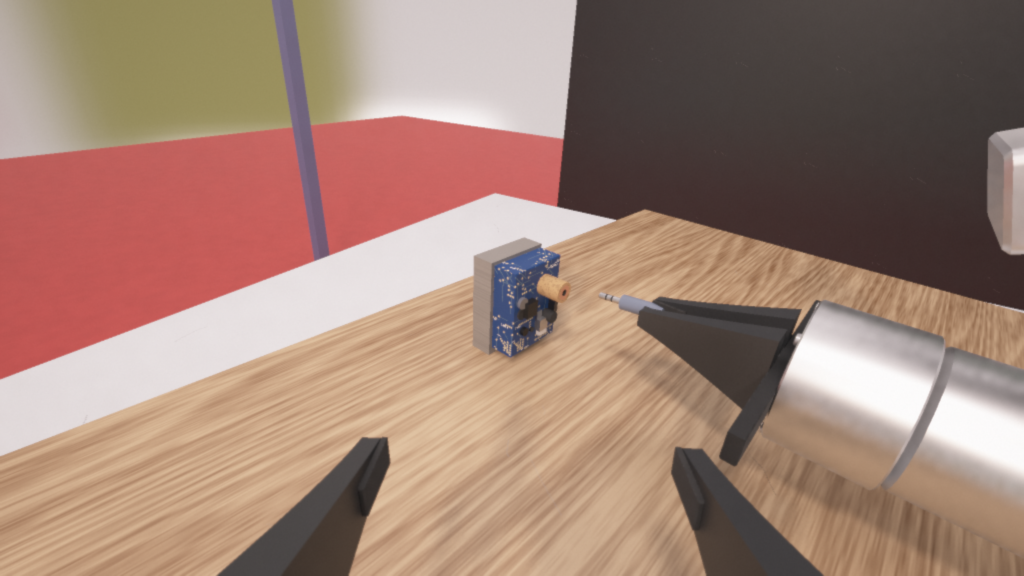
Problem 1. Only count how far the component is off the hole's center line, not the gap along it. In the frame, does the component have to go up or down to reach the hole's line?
It has to go down in the frame.
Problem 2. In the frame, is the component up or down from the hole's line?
It's up from the line in the frame.
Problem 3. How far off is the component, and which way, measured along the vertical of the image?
6.5 mm toward the top
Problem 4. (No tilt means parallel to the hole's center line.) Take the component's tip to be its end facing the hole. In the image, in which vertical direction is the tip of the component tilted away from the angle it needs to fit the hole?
Down
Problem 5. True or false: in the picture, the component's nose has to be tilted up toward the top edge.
True
